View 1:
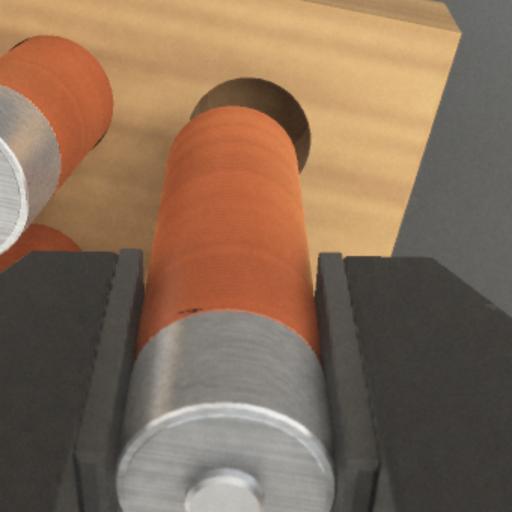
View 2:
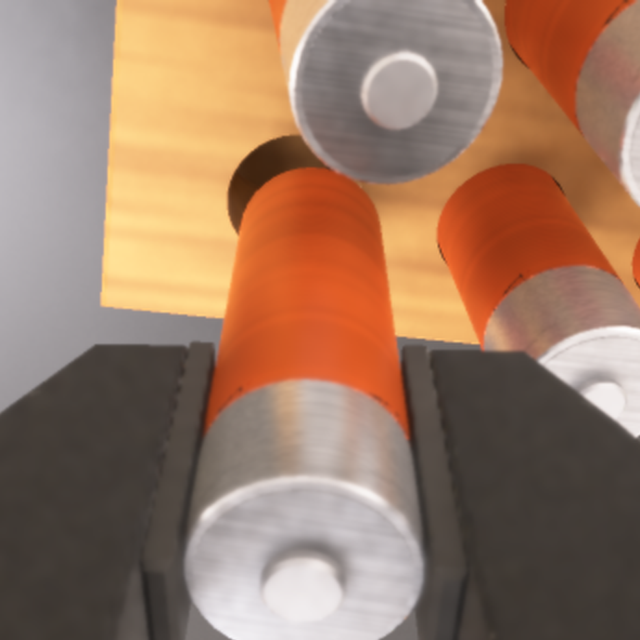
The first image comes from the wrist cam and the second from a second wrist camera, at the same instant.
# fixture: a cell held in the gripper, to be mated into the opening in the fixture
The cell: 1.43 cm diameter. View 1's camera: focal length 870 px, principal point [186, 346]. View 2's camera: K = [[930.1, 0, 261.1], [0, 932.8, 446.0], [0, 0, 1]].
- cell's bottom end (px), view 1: [231, 167]
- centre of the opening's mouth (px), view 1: [247, 140]
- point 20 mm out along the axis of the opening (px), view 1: [228, 201]
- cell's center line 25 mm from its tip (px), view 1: [229, 287]
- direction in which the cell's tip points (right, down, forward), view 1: [0.05, -0.58, 0.81]
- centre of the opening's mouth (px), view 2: [294, 200]
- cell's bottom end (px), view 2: [310, 235]
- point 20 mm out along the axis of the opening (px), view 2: [312, 298]
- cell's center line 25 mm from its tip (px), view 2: [307, 360]
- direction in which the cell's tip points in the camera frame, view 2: [0.05, -0.58, 0.81]
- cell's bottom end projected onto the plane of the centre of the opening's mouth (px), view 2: [302, 197]
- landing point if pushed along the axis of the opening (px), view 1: [240, 144]

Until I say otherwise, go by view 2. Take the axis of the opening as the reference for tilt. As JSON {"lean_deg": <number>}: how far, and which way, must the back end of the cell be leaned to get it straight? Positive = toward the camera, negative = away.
{"lean_deg": -6}

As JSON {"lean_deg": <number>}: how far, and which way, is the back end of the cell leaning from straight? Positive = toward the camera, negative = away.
{"lean_deg": 6}

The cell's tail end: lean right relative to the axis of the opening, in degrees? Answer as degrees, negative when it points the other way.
-5

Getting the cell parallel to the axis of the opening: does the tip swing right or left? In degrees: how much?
left, 5°

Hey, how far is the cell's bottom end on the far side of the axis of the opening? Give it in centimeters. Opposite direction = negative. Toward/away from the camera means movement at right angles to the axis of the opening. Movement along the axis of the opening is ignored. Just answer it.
-0.02
